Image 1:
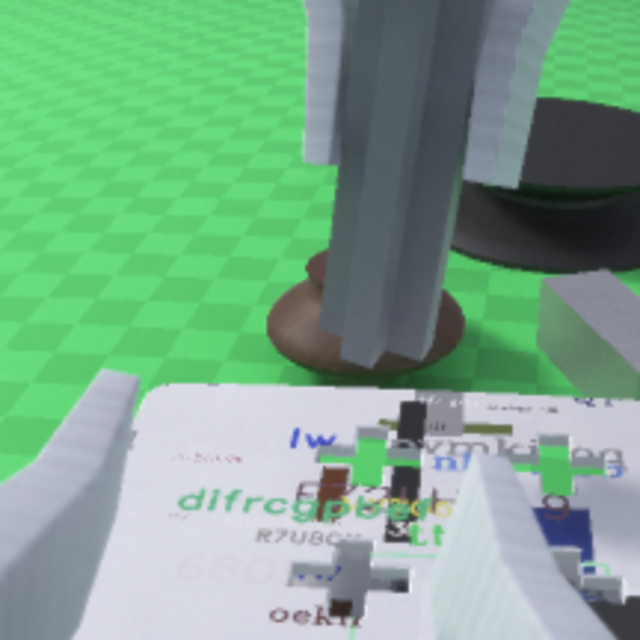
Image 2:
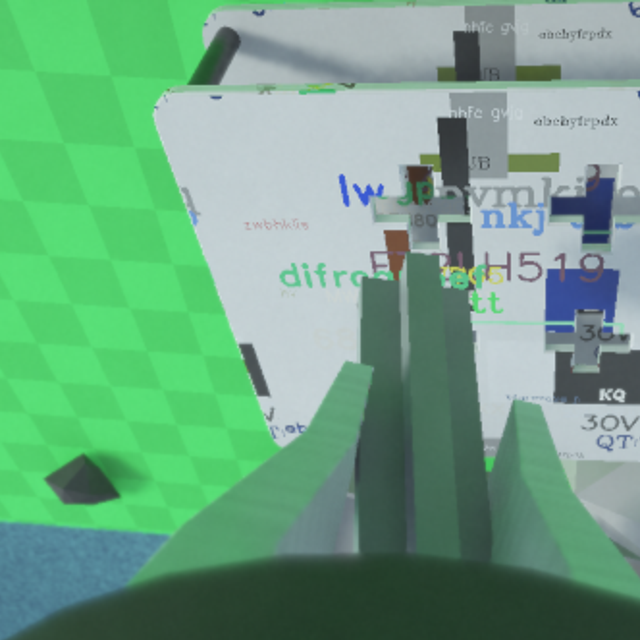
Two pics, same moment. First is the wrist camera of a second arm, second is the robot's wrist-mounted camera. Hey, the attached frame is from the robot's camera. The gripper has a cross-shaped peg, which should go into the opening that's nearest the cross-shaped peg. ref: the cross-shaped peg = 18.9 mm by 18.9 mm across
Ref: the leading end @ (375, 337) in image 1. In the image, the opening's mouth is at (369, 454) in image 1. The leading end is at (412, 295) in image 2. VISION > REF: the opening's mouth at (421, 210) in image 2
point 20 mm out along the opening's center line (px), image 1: (368, 361)
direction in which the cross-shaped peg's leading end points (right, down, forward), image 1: [-0.11, 0.74, 0.67]
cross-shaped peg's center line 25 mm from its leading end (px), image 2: (417, 404)
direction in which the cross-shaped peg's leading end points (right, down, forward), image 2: [-0.07, -0.81, 0.58]
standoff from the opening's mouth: 24.8 mm
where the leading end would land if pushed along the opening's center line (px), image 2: (427, 211)
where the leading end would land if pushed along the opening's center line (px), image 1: (376, 454)

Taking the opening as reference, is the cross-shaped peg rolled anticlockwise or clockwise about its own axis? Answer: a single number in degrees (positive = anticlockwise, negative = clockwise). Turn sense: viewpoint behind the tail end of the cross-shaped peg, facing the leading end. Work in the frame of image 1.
-16.0

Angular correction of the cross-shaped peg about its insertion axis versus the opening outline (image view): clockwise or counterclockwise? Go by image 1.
counterclockwise

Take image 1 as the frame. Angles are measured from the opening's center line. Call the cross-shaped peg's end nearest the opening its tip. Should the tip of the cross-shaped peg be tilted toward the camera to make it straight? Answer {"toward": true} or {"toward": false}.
{"toward": true}

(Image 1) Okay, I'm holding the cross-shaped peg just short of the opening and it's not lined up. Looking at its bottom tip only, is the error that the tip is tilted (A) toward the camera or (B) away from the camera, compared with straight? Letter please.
B

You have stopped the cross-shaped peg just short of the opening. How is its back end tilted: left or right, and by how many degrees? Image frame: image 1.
Right, 7.8°

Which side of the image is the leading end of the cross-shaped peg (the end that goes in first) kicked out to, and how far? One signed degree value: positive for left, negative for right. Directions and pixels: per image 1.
7.8°

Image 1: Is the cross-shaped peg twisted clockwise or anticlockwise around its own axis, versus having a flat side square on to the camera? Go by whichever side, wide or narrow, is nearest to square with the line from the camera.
clockwise

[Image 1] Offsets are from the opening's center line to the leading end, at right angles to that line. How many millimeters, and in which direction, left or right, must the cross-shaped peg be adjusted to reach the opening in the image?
1.3 mm, left
